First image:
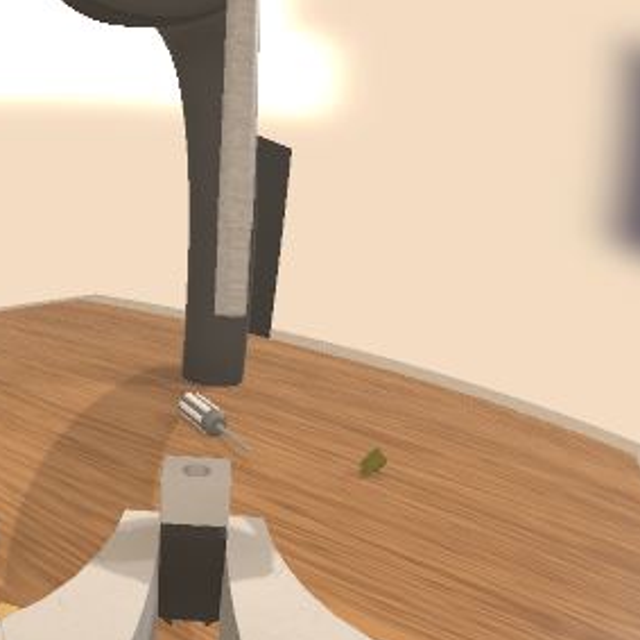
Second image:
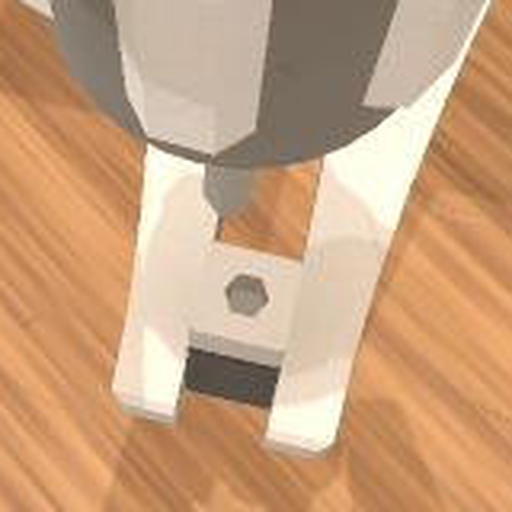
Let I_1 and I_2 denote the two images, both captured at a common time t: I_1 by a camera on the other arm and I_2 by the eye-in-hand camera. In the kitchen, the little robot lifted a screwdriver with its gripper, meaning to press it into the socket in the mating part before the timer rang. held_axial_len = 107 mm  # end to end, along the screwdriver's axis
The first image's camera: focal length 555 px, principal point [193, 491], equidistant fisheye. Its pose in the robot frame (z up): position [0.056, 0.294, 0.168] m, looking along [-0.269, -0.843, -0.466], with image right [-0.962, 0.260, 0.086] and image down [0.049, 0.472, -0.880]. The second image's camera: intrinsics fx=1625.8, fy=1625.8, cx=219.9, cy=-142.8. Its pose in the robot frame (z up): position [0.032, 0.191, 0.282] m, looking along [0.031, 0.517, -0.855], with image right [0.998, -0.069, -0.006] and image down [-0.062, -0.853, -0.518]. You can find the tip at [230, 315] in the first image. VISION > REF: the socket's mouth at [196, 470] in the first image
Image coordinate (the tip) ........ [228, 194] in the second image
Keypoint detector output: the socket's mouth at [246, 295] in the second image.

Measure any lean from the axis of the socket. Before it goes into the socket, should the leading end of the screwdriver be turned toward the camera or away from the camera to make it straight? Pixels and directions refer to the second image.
toward
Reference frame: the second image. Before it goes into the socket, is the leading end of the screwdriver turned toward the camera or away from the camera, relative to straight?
away
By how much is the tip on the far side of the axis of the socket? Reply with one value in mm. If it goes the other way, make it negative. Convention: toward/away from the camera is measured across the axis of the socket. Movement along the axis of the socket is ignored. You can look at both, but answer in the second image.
2
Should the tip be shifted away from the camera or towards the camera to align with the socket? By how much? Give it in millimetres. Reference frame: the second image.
2 mm towards
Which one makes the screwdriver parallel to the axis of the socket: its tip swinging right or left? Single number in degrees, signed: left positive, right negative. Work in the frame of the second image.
0
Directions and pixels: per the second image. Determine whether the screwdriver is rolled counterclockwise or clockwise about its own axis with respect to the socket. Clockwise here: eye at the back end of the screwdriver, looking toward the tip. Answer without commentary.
Counterclockwise
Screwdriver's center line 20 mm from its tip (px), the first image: [238, 144]
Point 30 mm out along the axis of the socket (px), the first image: [210, 231]
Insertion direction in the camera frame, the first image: [-0.05, 0.88, 0.48]
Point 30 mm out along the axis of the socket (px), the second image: [266, 176]
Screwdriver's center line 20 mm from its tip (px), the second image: [233, 129]
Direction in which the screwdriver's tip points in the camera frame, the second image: [-0.01, 0.41, 0.91]
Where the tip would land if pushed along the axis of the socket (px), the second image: [219, 272]
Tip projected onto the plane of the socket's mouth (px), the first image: [218, 476]
